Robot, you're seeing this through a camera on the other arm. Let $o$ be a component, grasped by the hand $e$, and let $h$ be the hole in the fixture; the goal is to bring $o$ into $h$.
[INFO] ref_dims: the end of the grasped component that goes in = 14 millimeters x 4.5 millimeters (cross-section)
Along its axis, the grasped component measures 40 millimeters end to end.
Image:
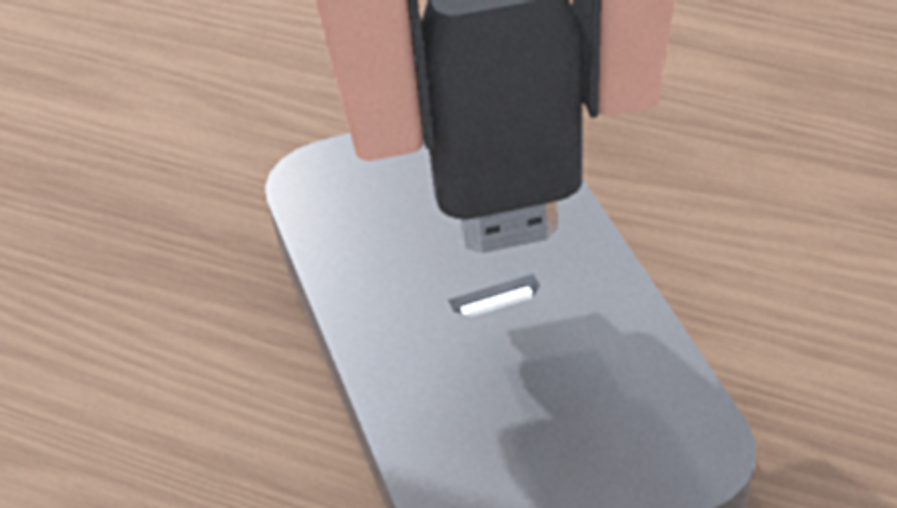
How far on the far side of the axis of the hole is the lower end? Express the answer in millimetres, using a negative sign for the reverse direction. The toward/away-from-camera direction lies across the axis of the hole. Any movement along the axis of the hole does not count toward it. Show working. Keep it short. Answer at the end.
Lower end at [511, 237], hole at [496, 296]
Gap along the axis ≈ 11.5 mm
Pushed straight in, it lands at [513, 294]
Its miss has a component of 1.5 px away from the camera
Scale that way ≈ 4.57 px/mm
Offset = 1.5 / 4.57 = 0.3 mm
Answer: 0.3
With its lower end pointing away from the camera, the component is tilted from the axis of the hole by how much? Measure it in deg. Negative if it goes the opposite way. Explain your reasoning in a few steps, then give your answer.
Lower end at [511, 237]
30 mm back along its center line: [500, 59]
If it were straight, that would be at [502, 58]
The difference has a component of 0.5 px toward the camera
At about 4.64 px/mm, that's 0.5 / 4.64 = 0.1 mm
Its top leans asin(0.1 / 30) = 0° that way
Answer: 0
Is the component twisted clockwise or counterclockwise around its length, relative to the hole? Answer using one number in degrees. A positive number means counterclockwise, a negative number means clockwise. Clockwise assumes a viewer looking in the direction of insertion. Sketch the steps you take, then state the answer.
Across its lower end, its midline runs from [465, 247] to [557, 228]
Matched to the hole, that would run from [466, 251] to [555, 224]
So it's rolled about 7° clockwise
Answer: -7
